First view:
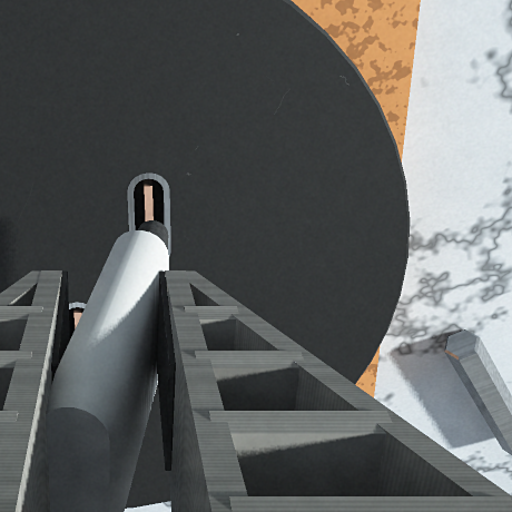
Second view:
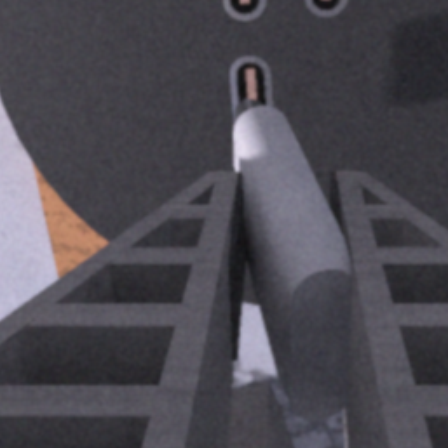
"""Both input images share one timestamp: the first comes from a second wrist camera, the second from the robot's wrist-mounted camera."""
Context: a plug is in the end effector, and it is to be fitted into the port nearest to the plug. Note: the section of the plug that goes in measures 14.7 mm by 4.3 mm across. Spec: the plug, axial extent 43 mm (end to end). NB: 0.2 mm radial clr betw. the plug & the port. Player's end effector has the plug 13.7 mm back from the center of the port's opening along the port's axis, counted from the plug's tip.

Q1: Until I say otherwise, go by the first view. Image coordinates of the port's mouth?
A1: (149, 221)
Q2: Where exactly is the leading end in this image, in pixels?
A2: (152, 265)
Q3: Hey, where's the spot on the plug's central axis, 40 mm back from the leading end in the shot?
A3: (83, 465)
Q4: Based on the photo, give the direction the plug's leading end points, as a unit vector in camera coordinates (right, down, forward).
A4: [0.21, -0.41, 0.89]
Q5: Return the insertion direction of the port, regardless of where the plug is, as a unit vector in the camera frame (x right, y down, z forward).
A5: [0.00, -0.42, 0.91]
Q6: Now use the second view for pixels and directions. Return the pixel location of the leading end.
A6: (249, 142)
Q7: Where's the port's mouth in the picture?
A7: (252, 103)
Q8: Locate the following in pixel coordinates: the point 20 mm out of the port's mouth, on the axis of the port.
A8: (246, 164)
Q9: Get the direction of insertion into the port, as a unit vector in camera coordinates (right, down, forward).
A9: [0.00, -0.42, 0.91]
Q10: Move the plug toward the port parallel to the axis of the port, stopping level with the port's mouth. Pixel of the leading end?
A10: (253, 103)
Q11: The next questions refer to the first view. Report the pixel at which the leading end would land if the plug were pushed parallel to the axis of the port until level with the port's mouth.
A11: (148, 222)
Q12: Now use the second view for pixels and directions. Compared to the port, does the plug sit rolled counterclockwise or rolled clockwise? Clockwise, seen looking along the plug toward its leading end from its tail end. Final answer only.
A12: Clockwise
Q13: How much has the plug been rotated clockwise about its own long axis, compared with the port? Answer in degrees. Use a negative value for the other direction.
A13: 2.8
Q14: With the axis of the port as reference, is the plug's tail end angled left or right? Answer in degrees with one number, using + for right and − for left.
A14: 12.3
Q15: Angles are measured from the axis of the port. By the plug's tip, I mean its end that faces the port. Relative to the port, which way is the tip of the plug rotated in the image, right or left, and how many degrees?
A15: Left, 12.3 degrees
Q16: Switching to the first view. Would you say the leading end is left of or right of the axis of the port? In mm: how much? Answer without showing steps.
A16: Left, 0.1 mm
